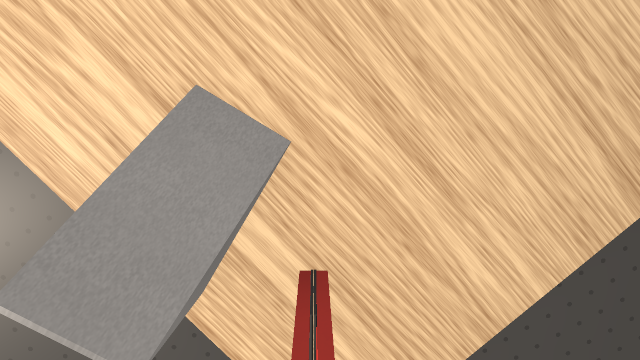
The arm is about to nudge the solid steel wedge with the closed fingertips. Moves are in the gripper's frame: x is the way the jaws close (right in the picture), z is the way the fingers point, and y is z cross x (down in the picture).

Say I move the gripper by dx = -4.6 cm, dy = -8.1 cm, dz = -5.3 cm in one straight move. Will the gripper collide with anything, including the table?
No

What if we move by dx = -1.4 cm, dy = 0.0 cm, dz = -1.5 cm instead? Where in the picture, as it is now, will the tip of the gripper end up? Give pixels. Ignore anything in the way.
(277, 316)
